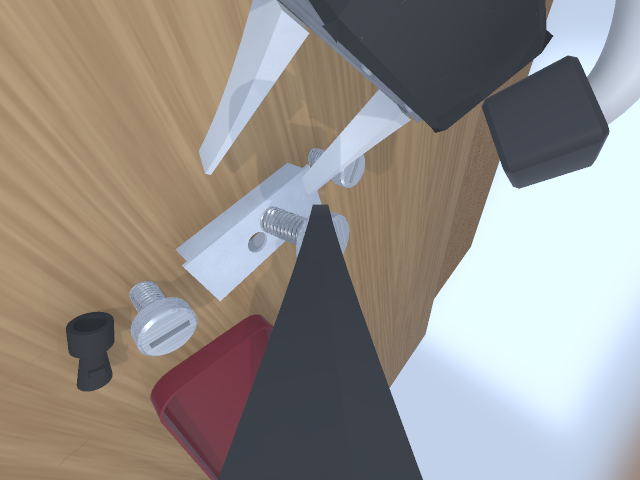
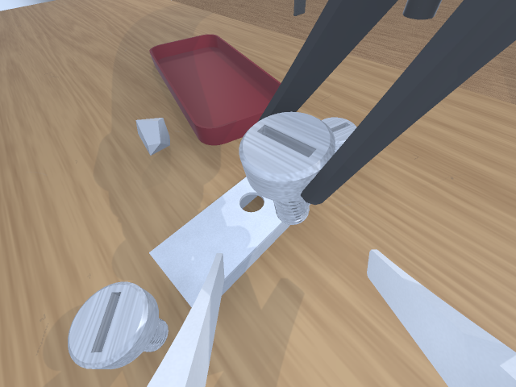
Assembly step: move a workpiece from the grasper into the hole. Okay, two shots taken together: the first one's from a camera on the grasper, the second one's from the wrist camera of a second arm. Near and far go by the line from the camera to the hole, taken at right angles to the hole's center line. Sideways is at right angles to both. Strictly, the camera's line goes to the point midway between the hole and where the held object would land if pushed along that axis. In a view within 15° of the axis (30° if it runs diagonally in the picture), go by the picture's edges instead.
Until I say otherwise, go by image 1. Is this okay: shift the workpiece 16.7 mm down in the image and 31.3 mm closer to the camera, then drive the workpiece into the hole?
No. That move goes the wrong way. Swing the workpiece's rear end 7° down in the image and 5° closer to the camera, pivoting on its tip. Move the workpiece 16.7 mm down in the image and 31.3 mm farther from the camera. Then slide it straight in.
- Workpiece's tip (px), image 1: (269, 218)
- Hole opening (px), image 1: (257, 242)
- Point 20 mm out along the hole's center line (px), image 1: (274, 254)
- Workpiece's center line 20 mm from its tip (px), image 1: (296, 229)
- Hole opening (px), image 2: (251, 201)
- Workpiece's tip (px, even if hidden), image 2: (292, 210)
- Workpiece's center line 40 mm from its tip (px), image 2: (286, 151)
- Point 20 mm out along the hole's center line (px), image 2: (249, 181)
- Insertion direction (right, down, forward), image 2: [0.05, 0.62, 0.78]
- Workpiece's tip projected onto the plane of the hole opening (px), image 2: (288, 239)
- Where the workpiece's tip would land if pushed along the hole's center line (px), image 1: (241, 202)
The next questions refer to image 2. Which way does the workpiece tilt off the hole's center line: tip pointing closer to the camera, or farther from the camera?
Farther
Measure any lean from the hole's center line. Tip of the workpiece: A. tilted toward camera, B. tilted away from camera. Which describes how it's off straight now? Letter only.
B
